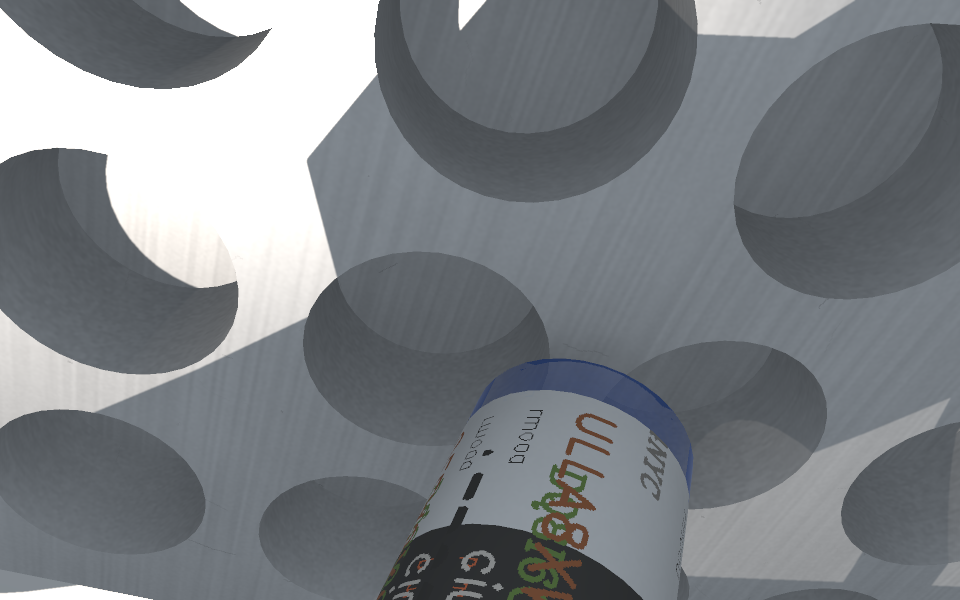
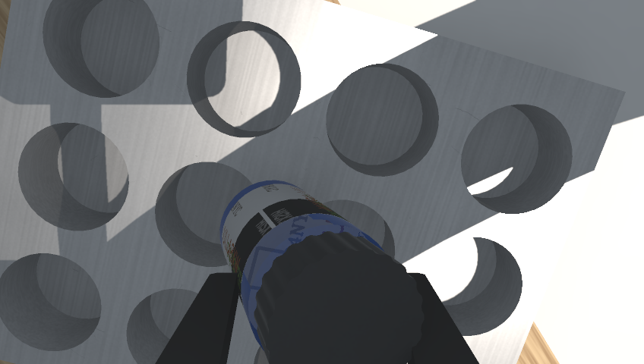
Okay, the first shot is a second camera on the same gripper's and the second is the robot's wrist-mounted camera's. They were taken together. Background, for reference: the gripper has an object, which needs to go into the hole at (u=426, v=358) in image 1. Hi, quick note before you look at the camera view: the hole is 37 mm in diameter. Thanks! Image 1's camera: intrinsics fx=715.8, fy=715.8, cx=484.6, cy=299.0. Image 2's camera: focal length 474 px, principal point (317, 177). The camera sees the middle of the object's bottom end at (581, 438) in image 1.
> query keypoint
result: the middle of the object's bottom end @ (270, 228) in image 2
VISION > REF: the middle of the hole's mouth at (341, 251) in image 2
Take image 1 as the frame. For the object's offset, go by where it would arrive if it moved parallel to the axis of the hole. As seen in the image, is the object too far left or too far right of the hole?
Too far right

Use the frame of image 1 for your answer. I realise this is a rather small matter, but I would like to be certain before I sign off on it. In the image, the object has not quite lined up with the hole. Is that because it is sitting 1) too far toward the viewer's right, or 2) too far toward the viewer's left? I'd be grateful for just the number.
1

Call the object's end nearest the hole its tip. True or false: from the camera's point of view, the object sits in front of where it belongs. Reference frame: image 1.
False

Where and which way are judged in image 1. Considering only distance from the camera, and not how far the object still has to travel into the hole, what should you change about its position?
Move it closer to the camera
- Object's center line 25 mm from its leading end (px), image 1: (538, 576)
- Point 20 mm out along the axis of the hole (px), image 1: (412, 456)
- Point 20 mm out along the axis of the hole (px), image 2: (344, 274)
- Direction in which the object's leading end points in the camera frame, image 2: [-0.30, -0.16, 0.94]
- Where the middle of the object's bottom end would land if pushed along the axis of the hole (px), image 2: (271, 224)
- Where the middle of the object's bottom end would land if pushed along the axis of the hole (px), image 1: (578, 413)
